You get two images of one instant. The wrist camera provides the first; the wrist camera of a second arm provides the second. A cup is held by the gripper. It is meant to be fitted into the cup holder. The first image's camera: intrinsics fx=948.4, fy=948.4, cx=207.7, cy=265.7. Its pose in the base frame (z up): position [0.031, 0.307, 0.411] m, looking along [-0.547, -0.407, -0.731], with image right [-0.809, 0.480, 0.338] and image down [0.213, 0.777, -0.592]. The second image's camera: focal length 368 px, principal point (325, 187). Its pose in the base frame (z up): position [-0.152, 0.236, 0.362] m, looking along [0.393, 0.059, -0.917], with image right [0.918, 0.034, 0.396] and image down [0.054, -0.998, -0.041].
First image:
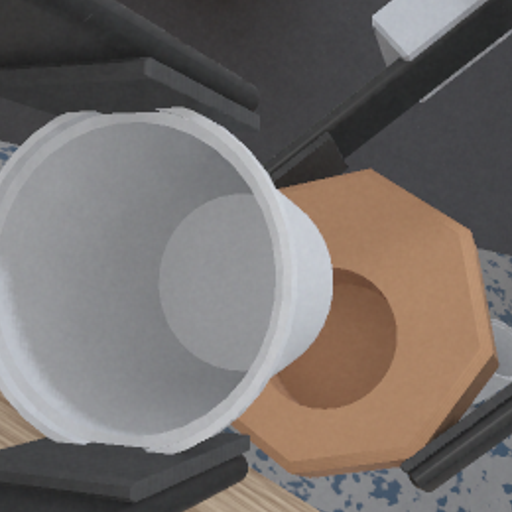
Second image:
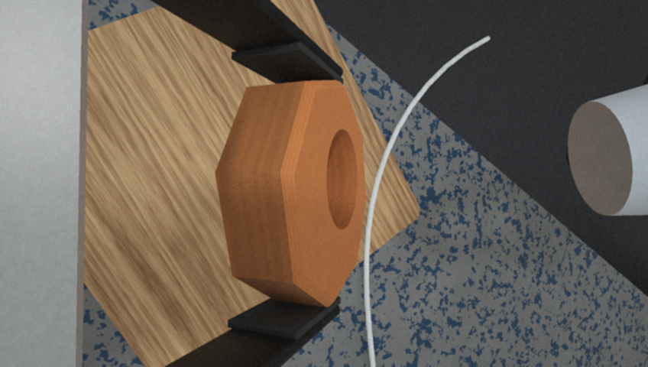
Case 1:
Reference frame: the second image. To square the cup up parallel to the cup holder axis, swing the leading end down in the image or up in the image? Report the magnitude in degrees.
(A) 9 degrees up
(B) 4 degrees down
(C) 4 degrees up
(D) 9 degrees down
A

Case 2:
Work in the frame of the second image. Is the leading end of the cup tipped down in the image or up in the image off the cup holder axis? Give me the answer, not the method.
down

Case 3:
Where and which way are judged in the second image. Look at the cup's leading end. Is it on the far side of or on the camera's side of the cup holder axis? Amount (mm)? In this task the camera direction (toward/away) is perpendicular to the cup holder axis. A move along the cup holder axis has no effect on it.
0.3 mm to the far side

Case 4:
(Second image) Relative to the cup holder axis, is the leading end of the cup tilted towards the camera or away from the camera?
towards

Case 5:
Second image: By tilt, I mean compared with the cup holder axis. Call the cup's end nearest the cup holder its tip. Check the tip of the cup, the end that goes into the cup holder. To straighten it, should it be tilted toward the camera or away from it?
Away from it

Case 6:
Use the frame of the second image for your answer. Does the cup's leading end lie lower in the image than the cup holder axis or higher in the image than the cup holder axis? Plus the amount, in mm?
5.5 mm higher
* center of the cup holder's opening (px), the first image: (324, 336)
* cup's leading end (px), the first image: (241, 282)
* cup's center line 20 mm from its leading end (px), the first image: (190, 280)
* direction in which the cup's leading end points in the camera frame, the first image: [0.38, 0.03, 0.93]
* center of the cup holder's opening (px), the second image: (343, 179)
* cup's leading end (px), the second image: (595, 158)
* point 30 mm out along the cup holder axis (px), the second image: (442, 179)
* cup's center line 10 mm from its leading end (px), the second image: (640, 152)
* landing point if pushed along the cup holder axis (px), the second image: (344, 162)
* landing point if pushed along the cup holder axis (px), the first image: (339, 356)

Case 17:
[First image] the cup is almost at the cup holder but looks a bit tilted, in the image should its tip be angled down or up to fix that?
its tip should be angled down.

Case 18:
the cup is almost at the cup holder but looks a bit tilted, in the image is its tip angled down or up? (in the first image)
its tip is angled up.
